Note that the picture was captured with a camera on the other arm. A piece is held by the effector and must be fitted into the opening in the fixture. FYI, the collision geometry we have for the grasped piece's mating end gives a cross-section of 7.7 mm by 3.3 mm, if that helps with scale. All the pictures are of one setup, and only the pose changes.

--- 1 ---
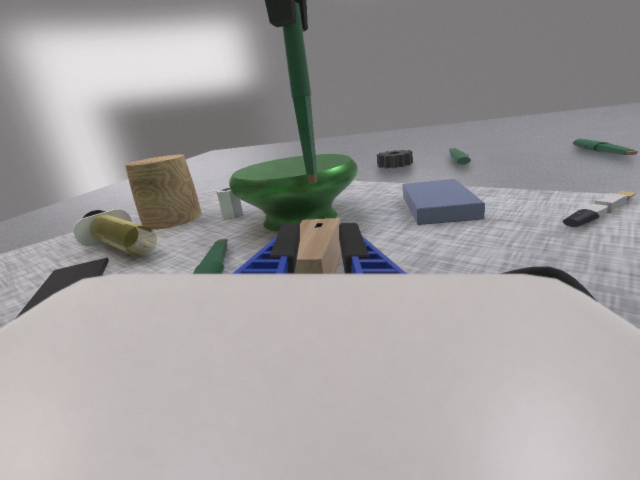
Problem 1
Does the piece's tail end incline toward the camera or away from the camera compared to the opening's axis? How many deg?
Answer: 0 deg
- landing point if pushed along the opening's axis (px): (318, 225)

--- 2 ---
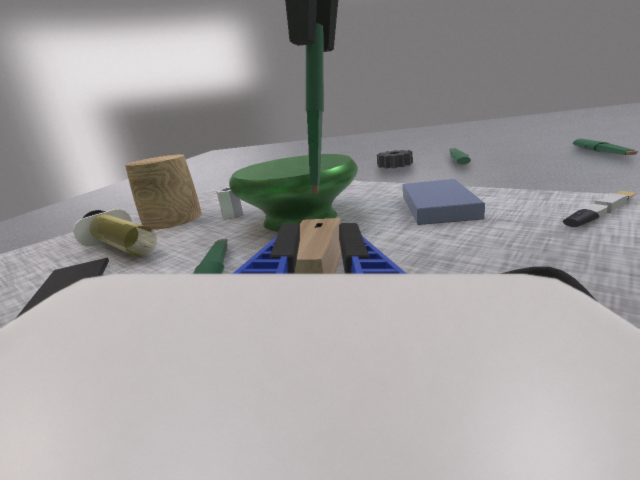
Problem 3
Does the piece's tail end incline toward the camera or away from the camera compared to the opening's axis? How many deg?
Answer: 3 deg away
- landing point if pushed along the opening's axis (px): (319, 222)

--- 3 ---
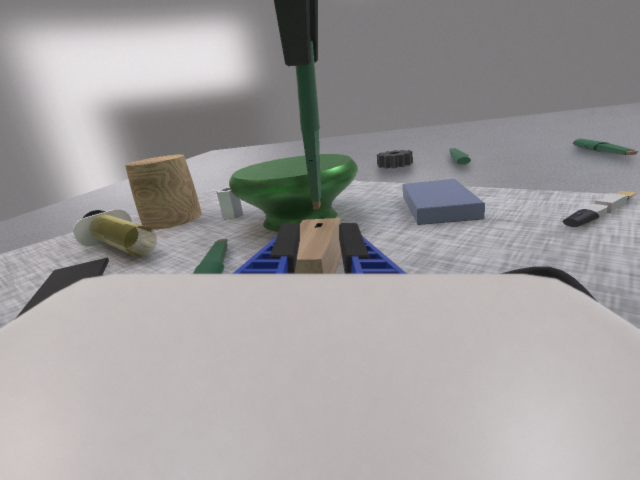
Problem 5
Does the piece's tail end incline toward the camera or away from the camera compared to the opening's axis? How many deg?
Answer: 7 deg toward
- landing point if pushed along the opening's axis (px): (319, 222)

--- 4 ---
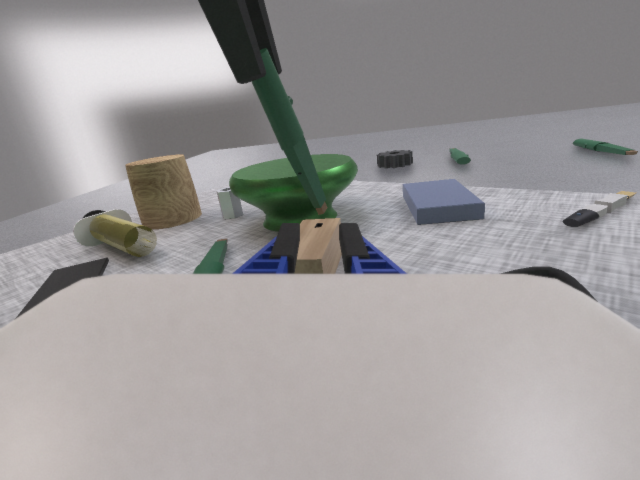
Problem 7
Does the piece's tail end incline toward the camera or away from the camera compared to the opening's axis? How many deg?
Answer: 18 deg toward
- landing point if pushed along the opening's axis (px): (325, 226)

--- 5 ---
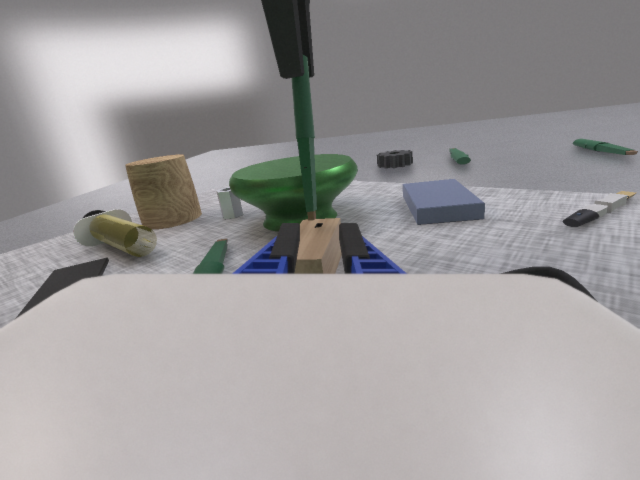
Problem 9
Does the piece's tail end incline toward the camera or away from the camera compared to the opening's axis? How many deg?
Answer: 8 deg away
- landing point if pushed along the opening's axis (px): (313, 227)
